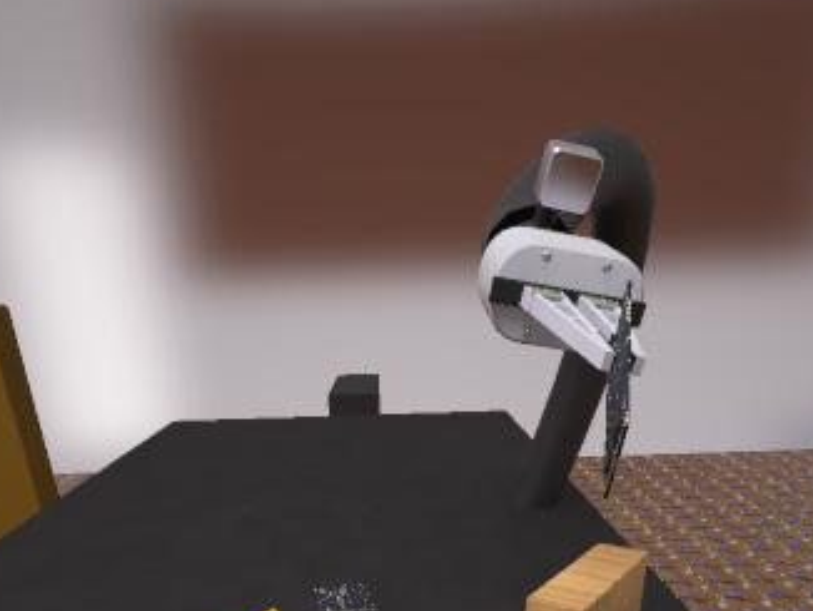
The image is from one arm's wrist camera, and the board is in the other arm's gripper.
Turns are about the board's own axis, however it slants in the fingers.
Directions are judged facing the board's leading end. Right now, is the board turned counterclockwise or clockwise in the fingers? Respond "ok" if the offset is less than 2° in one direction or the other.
counterclockwise

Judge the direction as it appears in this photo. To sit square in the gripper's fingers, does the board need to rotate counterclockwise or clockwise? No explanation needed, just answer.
clockwise

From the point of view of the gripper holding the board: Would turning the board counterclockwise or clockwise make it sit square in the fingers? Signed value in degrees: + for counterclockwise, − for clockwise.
16
